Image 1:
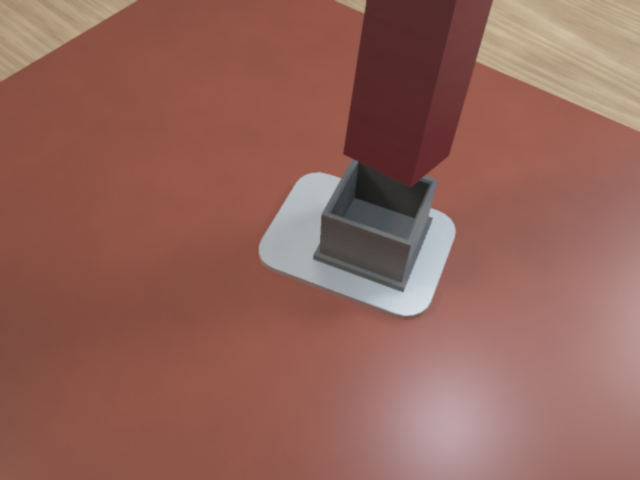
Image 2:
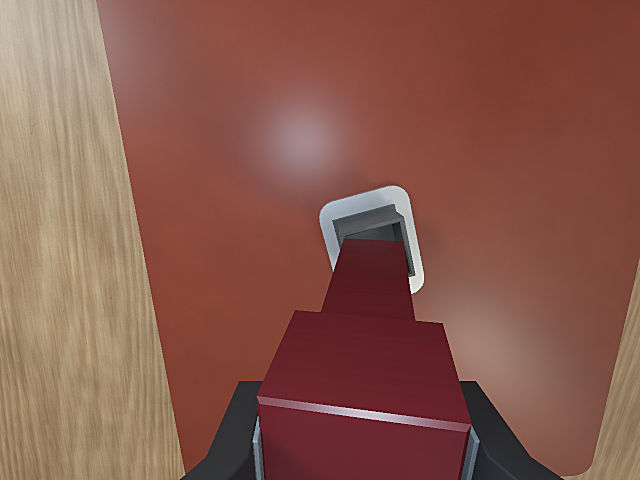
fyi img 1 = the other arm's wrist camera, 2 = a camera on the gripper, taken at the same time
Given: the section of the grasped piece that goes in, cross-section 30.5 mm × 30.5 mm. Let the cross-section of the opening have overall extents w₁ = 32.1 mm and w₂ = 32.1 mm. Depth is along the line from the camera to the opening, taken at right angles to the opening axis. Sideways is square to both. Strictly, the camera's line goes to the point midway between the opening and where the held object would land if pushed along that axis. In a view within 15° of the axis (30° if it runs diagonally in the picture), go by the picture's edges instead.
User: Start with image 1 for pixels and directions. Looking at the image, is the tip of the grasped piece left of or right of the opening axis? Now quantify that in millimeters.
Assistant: Right, 3.2 mm

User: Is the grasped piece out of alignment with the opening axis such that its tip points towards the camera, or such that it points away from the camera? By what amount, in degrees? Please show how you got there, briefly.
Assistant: If it were straight, the grasped piece would be seen about 46° from end-on
It's seen about 59° from end-on
Its rear end leans 59 - 46 = 13° away from the camera, so its tip points towards the camera
Final answer: Towards, 13°

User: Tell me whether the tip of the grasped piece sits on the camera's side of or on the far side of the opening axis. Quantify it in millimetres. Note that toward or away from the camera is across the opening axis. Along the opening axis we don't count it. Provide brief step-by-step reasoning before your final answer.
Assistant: Image 1: tip at [396, 155], opening at [381, 196]
Image 2: tip at [371, 266], opening at [379, 255]
Let g be the gap along the axis, d the offset away from image 1's camera, and s the offset to the right in image 1
s ≈ 3.2 mm
In image 1 it looks 17.0 mm out along the axis: 0.66 g + 0.75 d - 0.01 s = 17.0
In image 2 it looks -6.6 mm across the axis (right is positive): -0.99 d + 0.13 s = -6.6
Solving: g = 17.8 mm, d = 7.1 mm
Final answer: Far side, 7.1 mm

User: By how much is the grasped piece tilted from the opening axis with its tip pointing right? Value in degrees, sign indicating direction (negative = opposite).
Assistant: -2

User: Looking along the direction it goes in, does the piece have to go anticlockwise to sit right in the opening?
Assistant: Yes

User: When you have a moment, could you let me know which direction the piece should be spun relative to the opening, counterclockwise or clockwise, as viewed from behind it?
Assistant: Counterclockwise
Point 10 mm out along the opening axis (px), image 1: [384, 180]
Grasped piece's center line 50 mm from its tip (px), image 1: [424, 30]
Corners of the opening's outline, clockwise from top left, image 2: [346, 236], [400, 222], [410, 272], [358, 286]
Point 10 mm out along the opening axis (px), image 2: [382, 260]
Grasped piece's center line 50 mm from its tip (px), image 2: [367, 317]
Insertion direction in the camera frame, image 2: [-0.05, -0.27, 0.96]
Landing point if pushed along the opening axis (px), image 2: [365, 255]
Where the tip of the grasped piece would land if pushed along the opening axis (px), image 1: [391, 185]

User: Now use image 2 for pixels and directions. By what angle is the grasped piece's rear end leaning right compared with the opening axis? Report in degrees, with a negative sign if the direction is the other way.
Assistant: -13

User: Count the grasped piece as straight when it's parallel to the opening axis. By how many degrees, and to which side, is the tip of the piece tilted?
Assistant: 13° to the right
